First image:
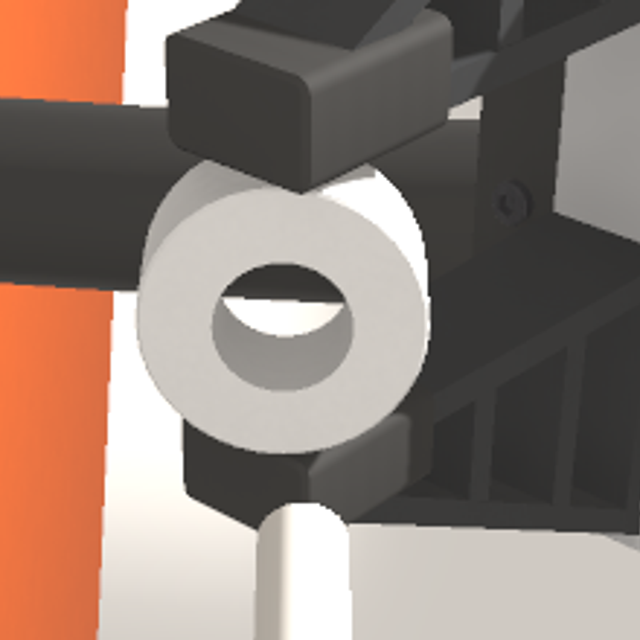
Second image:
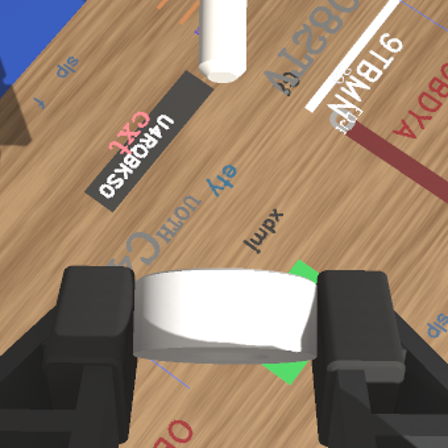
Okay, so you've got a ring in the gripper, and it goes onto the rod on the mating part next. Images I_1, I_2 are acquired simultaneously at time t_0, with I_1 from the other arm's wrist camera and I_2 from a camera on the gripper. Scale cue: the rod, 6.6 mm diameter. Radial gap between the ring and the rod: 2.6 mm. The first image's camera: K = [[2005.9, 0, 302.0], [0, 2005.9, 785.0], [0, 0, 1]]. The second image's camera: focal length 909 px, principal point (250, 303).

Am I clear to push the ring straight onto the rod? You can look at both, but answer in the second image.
Yes. It's lined up and straight, so slide it straight on.
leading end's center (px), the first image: (282, 328)
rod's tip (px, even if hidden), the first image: (302, 531)
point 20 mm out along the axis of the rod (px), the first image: (302, 390)
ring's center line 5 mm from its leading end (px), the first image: (283, 300)
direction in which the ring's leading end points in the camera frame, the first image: [-0.01, 0.65, -0.76]
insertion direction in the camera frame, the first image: [0.00, 0.66, -0.75]
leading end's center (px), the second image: (226, 284)
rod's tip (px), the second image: (222, 77)
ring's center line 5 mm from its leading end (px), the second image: (225, 321)
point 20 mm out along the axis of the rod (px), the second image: (220, 219)
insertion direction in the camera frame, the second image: [0.01, -0.99, 0.14]
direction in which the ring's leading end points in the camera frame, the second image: [0.01, -0.99, 0.15]
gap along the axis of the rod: 29 mm
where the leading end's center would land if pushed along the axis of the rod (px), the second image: (228, 82)
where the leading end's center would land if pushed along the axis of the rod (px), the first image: (279, 521)
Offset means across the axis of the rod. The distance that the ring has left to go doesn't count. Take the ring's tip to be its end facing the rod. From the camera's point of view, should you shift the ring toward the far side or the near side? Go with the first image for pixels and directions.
The far side
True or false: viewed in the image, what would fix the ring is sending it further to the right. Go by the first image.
True
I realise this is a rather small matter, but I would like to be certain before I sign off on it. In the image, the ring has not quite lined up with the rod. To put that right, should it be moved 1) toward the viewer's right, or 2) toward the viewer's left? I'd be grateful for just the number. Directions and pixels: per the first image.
1
